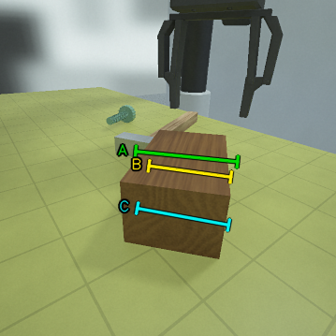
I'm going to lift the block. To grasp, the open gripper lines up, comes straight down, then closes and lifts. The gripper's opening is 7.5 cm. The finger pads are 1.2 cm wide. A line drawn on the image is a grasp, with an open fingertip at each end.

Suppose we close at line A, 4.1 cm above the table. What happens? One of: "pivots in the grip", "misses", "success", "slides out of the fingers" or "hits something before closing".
success
